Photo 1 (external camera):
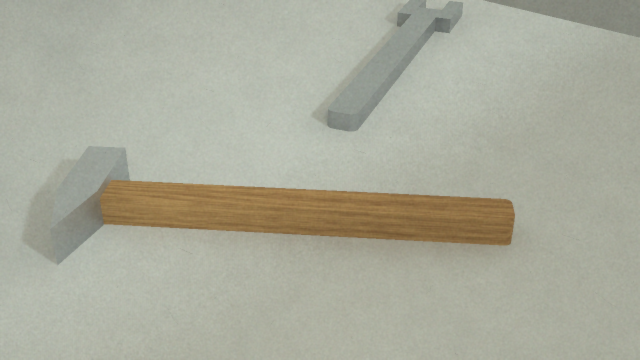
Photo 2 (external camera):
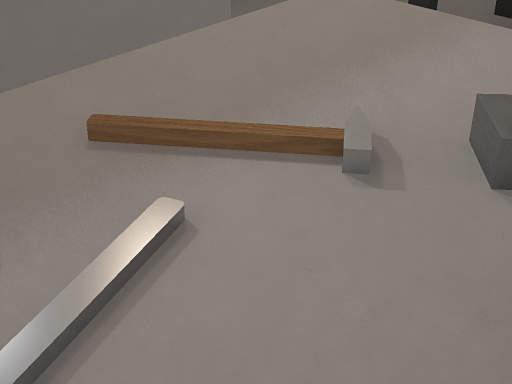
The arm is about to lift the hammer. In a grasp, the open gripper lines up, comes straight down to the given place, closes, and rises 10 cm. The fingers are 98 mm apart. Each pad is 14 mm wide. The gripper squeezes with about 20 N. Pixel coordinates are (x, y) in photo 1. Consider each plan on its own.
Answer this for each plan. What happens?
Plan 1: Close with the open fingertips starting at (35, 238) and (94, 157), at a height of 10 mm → It slips out as the fingers close.
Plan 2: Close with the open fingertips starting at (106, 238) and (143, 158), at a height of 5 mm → It's held firmly, and lifts cleanly.
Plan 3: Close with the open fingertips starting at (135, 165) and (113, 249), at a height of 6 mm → It's held firmly, and lifts cleanly.
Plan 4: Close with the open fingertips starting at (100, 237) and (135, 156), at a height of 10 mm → It's held firmly, and lifts cleanly.
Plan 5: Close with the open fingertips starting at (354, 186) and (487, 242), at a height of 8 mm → It swings in the fingers, since they grip too far from its center of mass.
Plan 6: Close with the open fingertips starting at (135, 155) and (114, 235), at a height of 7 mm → It's held firmly, and lifts cleanly.
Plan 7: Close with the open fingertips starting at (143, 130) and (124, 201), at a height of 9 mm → A finger hits the hammer on the way in.
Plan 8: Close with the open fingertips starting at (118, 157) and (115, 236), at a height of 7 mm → It's held firmly, and lifts cleanly.
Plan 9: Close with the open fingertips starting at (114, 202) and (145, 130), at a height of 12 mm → A finger hits the hammer on the way in.
